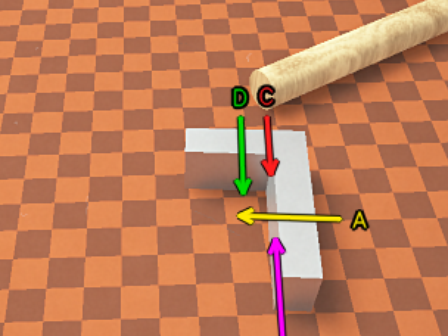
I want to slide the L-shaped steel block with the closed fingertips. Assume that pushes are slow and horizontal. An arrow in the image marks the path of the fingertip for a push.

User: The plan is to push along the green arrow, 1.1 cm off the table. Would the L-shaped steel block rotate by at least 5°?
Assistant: Yes.

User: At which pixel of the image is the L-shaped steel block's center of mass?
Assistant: (268, 196)

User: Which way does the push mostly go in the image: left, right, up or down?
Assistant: down

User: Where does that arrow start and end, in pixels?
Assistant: From (240, 118) to (243, 192)
